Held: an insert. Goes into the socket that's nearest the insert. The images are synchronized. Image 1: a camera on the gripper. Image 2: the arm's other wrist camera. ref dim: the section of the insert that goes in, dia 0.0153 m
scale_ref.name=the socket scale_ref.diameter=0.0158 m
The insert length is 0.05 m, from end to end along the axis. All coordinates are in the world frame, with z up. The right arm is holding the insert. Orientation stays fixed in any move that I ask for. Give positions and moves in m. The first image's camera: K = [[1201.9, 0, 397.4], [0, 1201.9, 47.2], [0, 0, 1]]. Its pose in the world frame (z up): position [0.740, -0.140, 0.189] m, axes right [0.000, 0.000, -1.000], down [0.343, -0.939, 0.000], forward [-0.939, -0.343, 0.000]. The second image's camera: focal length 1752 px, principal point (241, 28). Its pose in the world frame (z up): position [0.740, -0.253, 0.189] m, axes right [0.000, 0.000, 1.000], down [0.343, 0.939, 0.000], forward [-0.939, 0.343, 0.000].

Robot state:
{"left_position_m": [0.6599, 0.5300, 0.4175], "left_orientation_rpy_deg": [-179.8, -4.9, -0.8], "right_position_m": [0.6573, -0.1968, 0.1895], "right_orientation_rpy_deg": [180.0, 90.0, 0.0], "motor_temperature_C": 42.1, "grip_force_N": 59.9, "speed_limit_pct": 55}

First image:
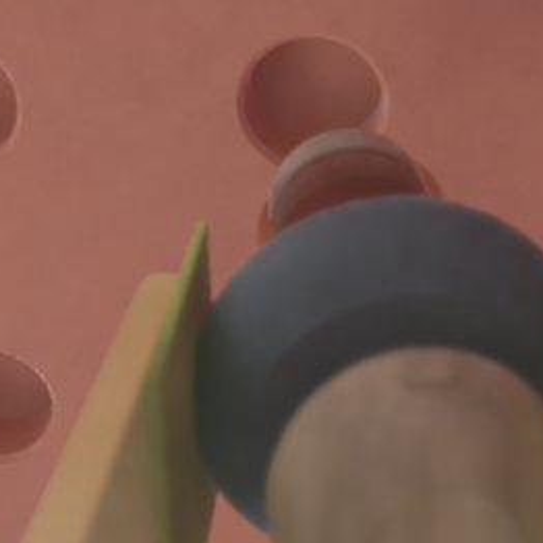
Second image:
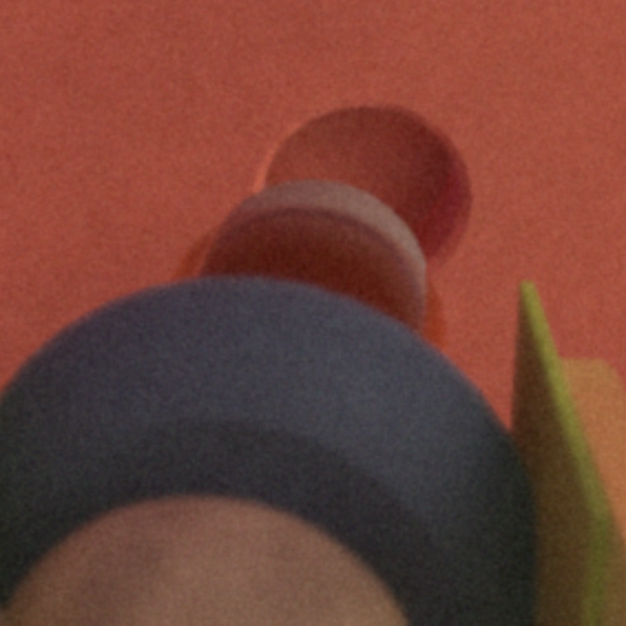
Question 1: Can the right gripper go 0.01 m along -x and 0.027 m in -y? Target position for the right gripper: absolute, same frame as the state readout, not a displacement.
[0.6473, -0.2238, 0.1895]
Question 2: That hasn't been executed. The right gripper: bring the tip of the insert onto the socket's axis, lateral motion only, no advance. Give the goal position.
[0.6573, -0.1942, 0.1938]
